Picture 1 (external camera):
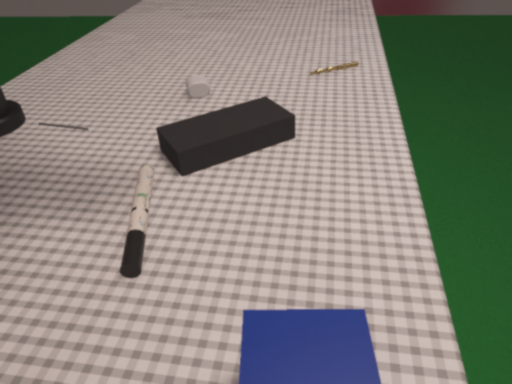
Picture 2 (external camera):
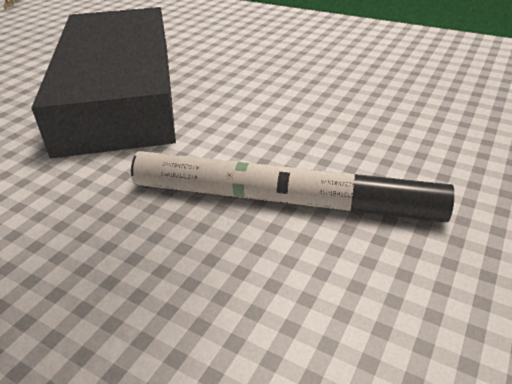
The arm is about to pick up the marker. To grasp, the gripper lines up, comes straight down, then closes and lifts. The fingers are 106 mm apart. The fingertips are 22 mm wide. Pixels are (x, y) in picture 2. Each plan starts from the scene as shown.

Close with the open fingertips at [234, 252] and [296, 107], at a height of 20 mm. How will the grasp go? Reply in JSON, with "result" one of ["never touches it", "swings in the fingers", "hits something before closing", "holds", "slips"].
{"result": "never touches it"}

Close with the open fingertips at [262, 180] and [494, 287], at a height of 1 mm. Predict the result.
A finger hits the marker on the way in.

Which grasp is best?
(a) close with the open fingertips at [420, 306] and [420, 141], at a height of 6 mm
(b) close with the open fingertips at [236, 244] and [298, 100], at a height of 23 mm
(a)

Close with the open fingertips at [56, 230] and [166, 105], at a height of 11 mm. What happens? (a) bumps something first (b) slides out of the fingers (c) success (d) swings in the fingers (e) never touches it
a
